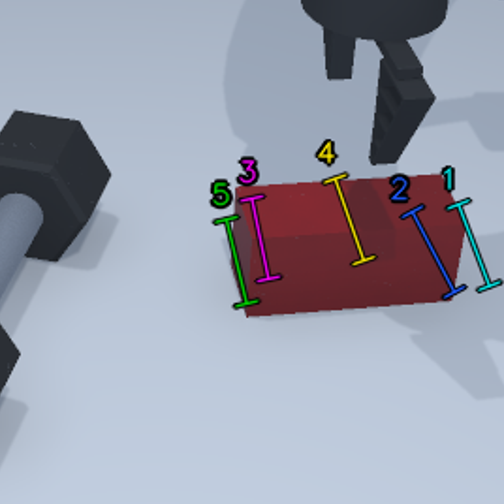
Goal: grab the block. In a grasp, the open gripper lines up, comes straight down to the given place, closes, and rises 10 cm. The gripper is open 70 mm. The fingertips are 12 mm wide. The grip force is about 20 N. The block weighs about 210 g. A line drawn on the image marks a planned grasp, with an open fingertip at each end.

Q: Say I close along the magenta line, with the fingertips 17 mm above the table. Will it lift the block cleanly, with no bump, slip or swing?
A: No.
